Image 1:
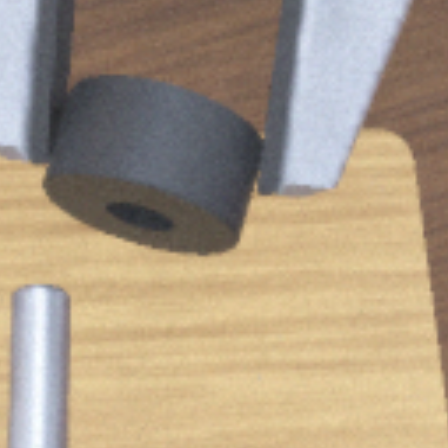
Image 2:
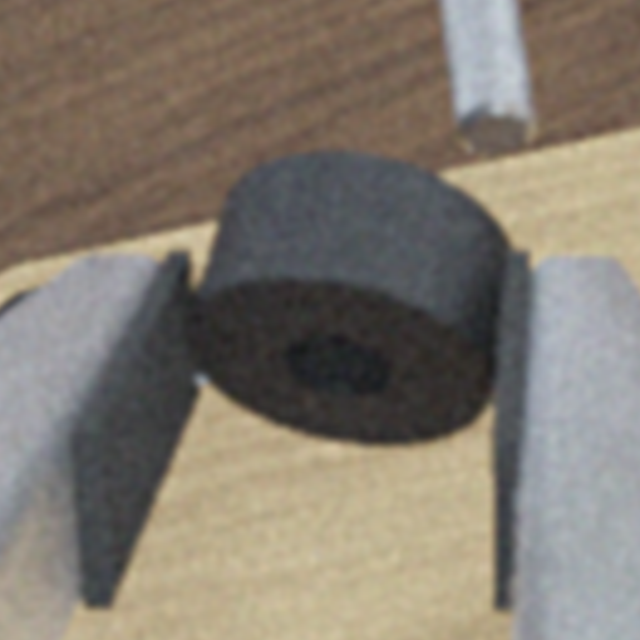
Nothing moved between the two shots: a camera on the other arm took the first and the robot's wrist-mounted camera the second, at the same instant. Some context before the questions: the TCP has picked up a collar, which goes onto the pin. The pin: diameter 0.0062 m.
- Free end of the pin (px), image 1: [41, 290]
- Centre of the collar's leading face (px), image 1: [139, 216]
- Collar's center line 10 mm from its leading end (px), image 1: [165, 128]
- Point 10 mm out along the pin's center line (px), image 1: [43, 197]
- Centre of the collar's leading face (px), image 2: [369, 240]
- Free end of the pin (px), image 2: [497, 133]
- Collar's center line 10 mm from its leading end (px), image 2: [339, 360]
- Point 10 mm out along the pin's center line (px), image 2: [513, 244]
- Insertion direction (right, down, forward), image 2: [-0.13, -0.75, 0.64]
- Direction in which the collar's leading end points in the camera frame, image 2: [0.14, -0.75, 0.65]
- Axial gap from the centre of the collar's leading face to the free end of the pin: 8.0 mm
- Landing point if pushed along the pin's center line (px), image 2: [361, 152]
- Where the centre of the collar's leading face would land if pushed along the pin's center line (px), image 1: [139, 291]
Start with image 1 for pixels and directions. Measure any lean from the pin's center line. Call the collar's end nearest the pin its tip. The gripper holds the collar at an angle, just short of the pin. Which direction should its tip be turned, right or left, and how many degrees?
Right, 15 degrees
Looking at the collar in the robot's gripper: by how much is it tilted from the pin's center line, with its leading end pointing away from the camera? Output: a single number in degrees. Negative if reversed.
2
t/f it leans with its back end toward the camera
true
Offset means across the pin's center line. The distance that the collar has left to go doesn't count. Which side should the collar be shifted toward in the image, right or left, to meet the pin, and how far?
Left, 10.1 mm
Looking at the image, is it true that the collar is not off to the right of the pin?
No
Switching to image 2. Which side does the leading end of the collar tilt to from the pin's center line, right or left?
Right
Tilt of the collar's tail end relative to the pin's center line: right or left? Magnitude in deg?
Left, 15 degrees
